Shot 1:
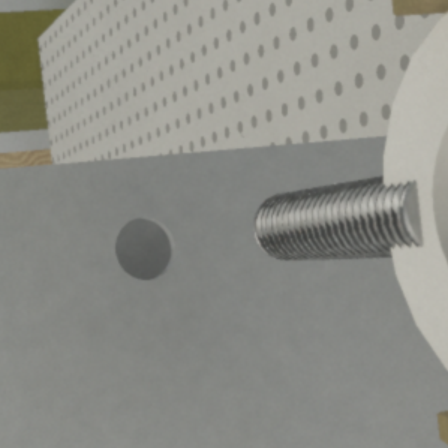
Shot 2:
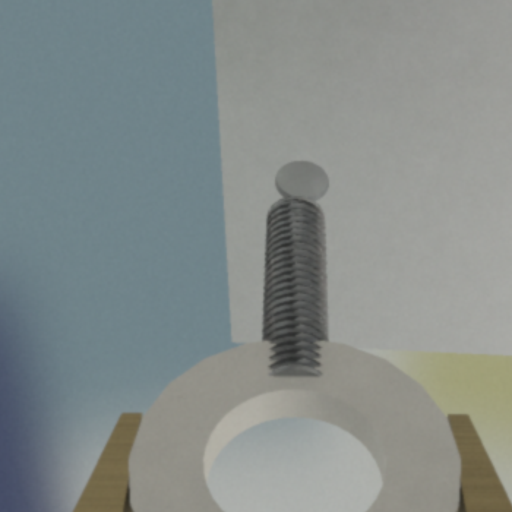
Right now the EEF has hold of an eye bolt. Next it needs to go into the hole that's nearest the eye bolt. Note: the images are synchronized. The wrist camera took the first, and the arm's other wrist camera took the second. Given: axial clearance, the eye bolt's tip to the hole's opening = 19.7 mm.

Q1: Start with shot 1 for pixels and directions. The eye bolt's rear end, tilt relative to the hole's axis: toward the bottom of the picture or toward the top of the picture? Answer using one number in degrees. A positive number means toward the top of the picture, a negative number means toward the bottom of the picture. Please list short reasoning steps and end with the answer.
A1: Tip at (283, 227)
20 mm back along its center line: (380, 217)
If it were straight, that would be at (380, 205)
The difference has a component of 11.6 px toward the bottom of the picture
At about 10.3 px/mm, that's 11.6 / 10.3 = 1.1 mm
Its rear end leans asin(1.1 / 20) = 3° that way, so its tip points toward the top of the picture
So: -3
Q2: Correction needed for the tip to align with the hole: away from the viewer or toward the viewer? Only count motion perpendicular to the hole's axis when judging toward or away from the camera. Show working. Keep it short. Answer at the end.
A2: Shot 1: tip at (283, 227), hole at (145, 248)
Shot 2: tip at (295, 217), hole at (301, 182)
Let g be the gap along the axis, d the offset away from shot 1's camera, and s the offset downward in shot 1
s ≈ 1.4 mm
In shot 1 it looks 15.9 mm out along the axis: 0.35 g + 0.94 d - 0.01 s = 15.9
In shot 2 it looks 4.7 mm out along the axis: 0.62 g - 0.77 d - 0.14 s = 4.7
Solving: g = 19.8 mm, d = 9.6 mm
So: toward
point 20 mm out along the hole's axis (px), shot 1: (206, 233)
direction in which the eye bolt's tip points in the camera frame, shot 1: [-0.20, 0.04, 0.98]
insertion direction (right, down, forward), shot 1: [-0.20, 0.09, 0.98]
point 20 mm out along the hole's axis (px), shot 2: (294, 271)
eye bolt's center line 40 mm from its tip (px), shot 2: (294, 464)
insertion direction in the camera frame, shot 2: [0.06, -0.68, 0.73]
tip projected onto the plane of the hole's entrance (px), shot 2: (303, 130)
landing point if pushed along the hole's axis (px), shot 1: (213, 243)
